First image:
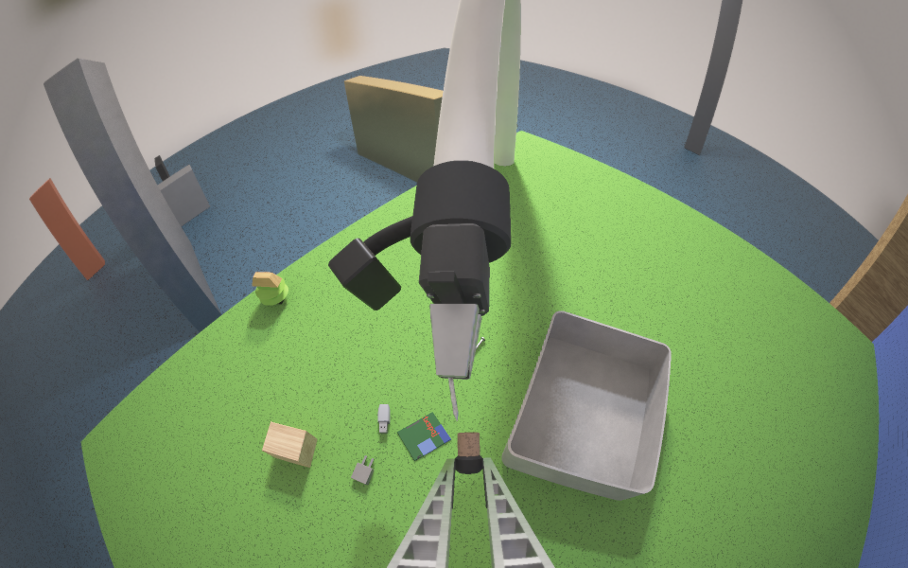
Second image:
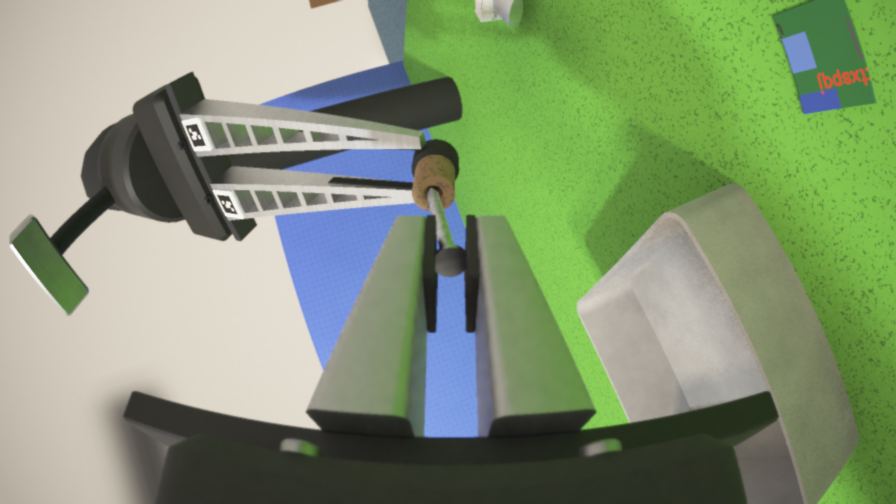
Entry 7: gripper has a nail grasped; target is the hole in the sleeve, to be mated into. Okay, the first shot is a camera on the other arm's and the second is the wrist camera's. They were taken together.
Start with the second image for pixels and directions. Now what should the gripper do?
Swing the nail's tail end 8 degrees left and 10 degrees away from the camera, pivoting on its tip. Shift the nail 6.6 mm away from the camera. Then push it straight in.
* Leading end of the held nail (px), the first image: [457, 421]
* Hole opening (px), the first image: [468, 433]
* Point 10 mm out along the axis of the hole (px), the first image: [468, 416]
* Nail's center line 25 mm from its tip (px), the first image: [451, 381]
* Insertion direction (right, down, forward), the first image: [0.01, 0.94, -0.35]
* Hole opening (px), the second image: [433, 194]
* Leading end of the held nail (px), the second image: [431, 188]
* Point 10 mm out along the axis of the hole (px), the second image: [432, 213]
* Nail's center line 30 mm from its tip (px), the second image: [446, 245]
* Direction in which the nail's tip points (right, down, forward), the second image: [-0.15, -0.51, 0.85]
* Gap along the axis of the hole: 7.2 mm
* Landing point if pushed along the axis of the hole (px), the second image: [432, 175]
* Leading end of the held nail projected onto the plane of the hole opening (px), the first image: [457, 433]

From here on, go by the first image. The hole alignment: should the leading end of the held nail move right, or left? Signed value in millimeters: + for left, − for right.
-6.6
